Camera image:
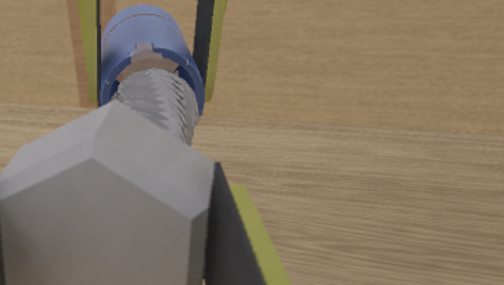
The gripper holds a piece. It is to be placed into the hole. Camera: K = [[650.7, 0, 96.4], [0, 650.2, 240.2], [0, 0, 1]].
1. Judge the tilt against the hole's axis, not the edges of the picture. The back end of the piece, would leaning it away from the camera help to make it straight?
Yes

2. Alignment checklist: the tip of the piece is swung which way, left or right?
right

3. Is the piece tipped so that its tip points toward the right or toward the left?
Its tip points toward the right.

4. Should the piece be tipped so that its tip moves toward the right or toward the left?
Its tip should move toward the left.
